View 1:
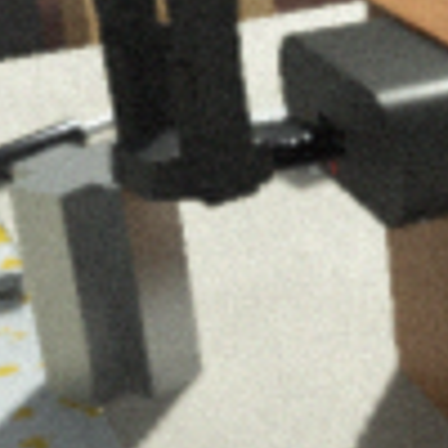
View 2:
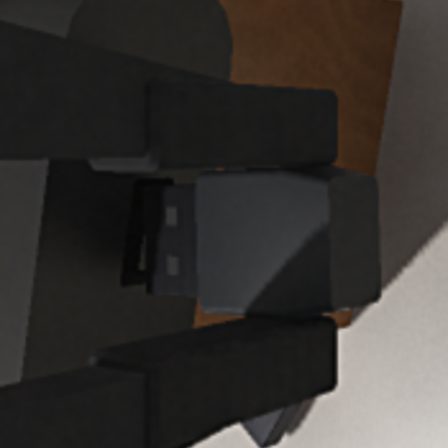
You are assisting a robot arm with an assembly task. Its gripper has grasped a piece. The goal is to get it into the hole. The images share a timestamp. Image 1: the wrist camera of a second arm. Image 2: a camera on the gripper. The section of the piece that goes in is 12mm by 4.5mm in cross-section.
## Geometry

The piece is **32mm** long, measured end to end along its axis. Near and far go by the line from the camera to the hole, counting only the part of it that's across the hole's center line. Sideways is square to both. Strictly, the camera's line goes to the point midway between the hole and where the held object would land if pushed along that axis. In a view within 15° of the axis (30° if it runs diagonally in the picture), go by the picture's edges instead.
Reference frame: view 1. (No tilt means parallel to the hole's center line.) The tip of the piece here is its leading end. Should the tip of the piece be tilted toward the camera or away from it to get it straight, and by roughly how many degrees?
Toward the camera, 16°

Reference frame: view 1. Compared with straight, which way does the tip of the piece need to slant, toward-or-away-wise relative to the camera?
Toward the camera
